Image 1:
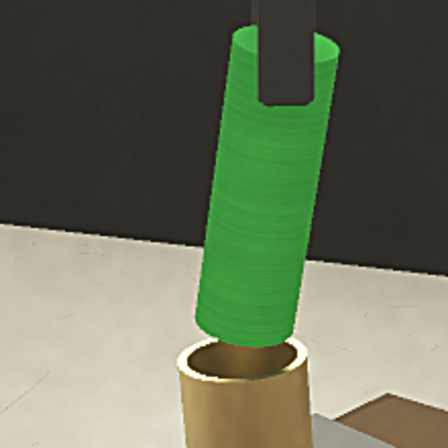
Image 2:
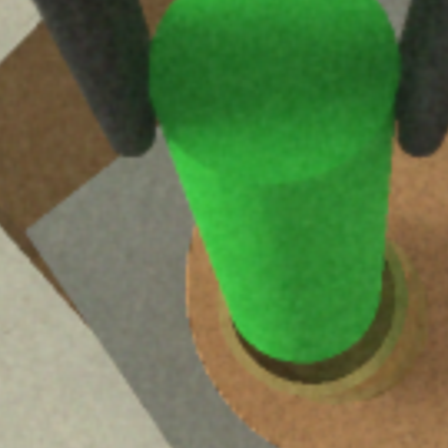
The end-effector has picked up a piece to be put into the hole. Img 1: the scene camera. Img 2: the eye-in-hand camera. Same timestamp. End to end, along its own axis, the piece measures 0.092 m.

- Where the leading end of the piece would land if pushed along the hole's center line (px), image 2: (311, 291)
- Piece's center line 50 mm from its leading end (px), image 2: (290, 193)
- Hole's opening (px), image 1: (242, 356)
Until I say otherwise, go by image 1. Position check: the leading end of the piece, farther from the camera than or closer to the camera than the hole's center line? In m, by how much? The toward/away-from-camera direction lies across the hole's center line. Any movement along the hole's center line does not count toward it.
Closer, 0.0001 m
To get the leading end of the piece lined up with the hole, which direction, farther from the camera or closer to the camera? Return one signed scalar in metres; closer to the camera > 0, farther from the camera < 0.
-0.0001
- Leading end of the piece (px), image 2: (303, 286)
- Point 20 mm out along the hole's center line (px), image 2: (295, 290)
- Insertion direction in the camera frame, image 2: [0.18, 0.07, 0.98]
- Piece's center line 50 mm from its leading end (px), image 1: (266, 176)
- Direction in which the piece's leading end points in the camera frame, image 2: [0.06, 0.28, 0.96]
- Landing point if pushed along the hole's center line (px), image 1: (247, 356)
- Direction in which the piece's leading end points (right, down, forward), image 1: [-0.14, 0.87, 0.48]
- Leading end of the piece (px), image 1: (244, 323)
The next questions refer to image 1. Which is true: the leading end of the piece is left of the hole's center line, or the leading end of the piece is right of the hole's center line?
Right
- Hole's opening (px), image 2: (311, 299)
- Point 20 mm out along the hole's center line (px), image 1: (237, 297)
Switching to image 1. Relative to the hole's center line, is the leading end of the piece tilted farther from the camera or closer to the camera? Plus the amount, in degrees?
Farther, 7°
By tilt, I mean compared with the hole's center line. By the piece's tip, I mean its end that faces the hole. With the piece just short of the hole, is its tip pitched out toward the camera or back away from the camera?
Back away from the camera
